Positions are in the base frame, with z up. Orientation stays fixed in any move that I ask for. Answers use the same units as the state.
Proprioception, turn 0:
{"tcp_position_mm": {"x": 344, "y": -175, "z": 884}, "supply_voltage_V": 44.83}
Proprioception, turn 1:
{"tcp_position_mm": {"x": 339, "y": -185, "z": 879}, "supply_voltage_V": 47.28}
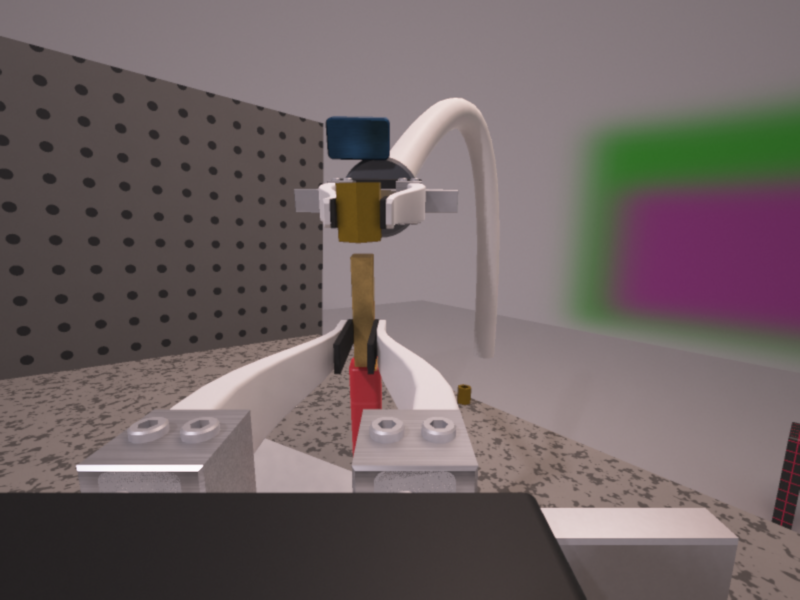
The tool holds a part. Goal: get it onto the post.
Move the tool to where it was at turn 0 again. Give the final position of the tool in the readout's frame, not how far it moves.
{"x": 344, "y": -175, "z": 884}
